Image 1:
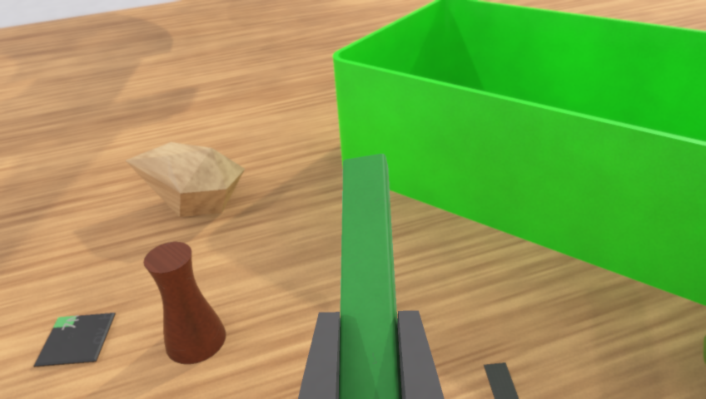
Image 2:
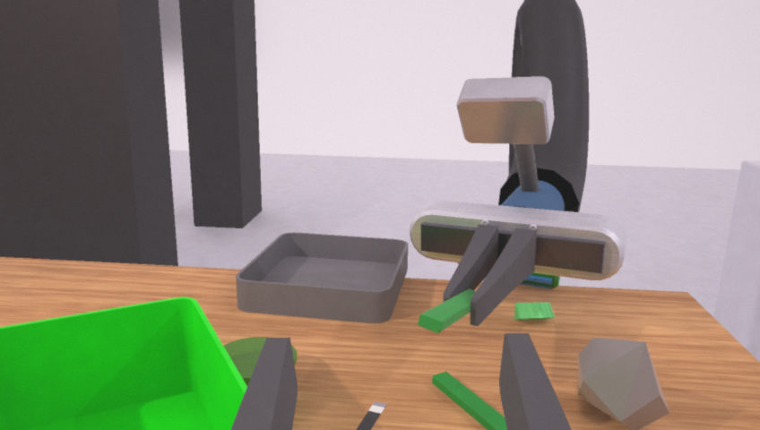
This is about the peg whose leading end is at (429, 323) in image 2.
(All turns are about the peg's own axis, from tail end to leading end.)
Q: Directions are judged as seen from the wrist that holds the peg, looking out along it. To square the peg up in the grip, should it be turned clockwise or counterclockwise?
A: Clockwise
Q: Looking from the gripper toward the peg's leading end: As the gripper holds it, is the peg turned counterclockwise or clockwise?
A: Counterclockwise
